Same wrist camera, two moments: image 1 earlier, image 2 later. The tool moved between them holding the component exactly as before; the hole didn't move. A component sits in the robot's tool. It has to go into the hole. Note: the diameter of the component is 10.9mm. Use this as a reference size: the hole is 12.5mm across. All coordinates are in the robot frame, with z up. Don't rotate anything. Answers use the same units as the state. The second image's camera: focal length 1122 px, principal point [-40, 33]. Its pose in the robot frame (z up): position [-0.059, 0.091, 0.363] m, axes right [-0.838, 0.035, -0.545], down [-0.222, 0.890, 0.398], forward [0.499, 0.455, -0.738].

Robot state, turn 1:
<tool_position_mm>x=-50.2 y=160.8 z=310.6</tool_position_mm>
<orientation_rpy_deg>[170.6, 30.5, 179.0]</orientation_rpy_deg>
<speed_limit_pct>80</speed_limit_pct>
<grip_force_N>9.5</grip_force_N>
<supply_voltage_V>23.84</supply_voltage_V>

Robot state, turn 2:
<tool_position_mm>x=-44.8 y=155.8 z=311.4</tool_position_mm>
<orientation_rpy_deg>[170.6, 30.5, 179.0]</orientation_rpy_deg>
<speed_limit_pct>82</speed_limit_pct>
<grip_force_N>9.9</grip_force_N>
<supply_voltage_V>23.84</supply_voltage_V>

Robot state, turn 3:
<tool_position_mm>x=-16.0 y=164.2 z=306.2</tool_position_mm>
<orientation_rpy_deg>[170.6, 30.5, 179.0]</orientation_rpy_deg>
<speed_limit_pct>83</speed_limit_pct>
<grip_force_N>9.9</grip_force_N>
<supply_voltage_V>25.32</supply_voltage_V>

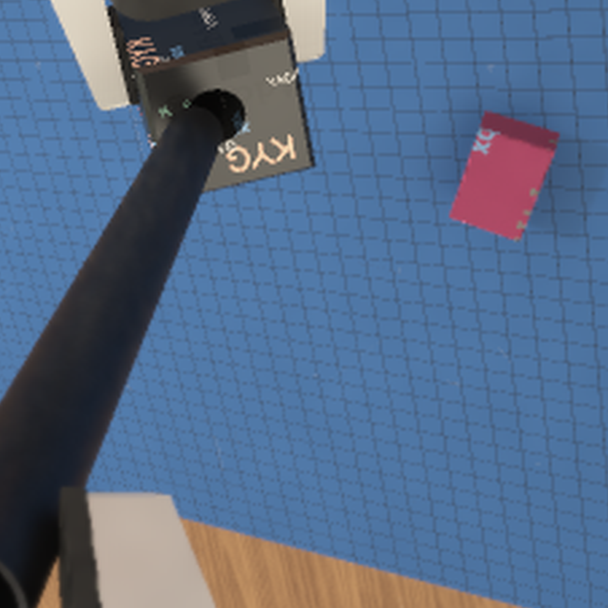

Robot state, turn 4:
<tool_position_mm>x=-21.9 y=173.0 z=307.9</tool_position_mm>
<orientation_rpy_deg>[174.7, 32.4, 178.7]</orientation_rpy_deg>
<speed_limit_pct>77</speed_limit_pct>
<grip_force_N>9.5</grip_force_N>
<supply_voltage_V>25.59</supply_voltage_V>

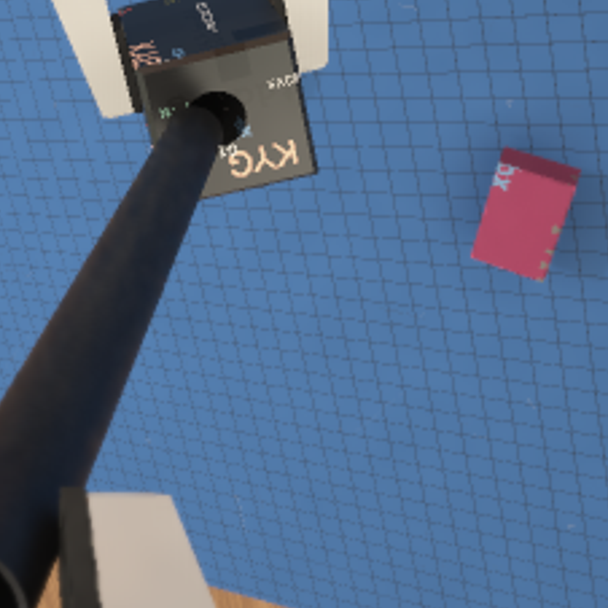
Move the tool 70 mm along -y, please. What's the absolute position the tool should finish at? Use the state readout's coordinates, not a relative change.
x=-21.9 y=103.0 z=307.9
